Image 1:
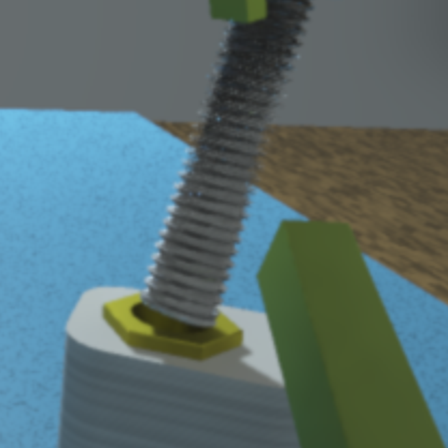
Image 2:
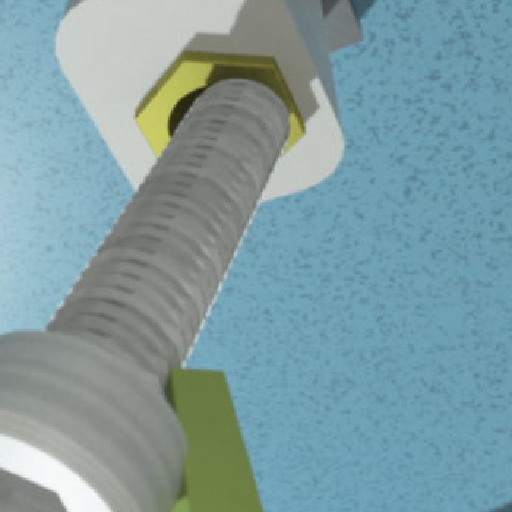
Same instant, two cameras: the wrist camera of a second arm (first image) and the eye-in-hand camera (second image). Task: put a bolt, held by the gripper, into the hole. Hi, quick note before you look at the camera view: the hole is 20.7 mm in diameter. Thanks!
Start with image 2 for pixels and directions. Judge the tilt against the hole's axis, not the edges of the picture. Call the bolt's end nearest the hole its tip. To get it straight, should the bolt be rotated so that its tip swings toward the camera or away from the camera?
Toward the camera
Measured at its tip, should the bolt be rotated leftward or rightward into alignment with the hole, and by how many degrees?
Leftward, 14°
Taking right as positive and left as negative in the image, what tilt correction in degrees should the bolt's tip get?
-14°
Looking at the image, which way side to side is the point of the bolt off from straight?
Right
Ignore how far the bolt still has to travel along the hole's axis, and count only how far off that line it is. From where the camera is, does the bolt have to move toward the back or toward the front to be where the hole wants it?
back
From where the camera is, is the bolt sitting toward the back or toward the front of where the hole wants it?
front
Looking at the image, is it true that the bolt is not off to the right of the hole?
No
